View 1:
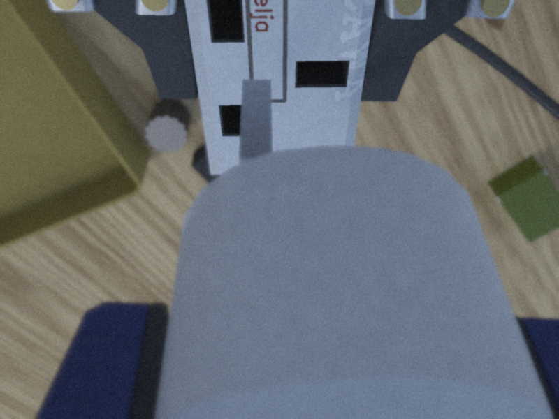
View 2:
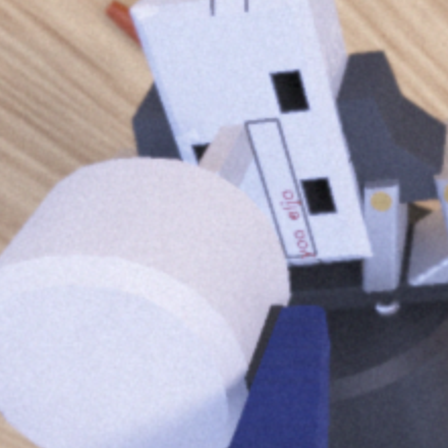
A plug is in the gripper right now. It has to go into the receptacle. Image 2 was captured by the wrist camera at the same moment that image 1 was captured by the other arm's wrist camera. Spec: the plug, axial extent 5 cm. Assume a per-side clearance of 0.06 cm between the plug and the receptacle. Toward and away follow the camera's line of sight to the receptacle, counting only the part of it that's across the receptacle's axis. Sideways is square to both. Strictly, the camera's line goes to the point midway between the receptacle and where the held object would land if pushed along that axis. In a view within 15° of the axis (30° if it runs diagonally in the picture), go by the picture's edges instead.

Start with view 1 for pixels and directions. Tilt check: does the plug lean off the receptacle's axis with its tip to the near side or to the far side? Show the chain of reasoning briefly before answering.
Tip at (314, 154)
30 mm back along its center line: (331, 315)
If it were straight, that would be at (329, 321)
The difference has a component of 5.4 px to the near side
At about 3.89 px/mm, that's 5.4 / 3.89 = 1.4 mm
Its rear end leans asin(1.4 / 30) = 3° that way, so its tip points to the far side
=> far side
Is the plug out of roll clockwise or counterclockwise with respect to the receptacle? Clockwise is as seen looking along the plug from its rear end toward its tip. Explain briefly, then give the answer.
Across its tip, its midline runs from (243, 153) to (385, 155)
Matched to the receptacle, that would run from (244, 155) to (385, 153)
So it's rolled about 2° clockwise
=> clockwise
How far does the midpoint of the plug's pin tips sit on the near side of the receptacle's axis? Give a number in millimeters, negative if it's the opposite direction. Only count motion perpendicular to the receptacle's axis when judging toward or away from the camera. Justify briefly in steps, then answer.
View 1: tip at (314, 154), receptacle at (281, 74)
View 2: tip at (201, 200), receptacle at (257, 151)
Let g be the gap along the axis, d the offset away from view 1's camera, and s the offset to the right in view 1
s ≈ 4.9 mm
In view 1 it looks 12.7 mm out along the axis: 0.58 g + 0.82 d - 0.04 s = 12.7
In view 2 it looks 12.4 mm out along the axis: 0.48 g - 0.62 d + 0.62 s = 12.4
Solving: g = 20.8 mm, d = 1.0 mm
=> -1.0
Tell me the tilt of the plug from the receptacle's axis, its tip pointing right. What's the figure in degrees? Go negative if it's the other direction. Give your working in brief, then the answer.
Tip at (314, 154)
30 mm back along its center line: (331, 315)
If it were straight, that would be at (329, 321)
The difference has a component of 2.2 px right
At about 8.1 px/mm, that's 2.2 / 8.1 = 0.3 mm
Its rear end leans asin(0.3 / 30) = 1° that way, so its tip points left
=> -1
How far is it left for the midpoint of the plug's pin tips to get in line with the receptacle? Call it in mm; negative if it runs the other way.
+4.9
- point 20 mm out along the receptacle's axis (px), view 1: (283, 148)
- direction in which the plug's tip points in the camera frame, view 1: [-0.02, -0.73, 0.68]
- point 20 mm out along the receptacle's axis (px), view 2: (231, 198)
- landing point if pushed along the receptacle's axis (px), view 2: (231, 151)
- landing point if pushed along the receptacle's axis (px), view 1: (308, 77)
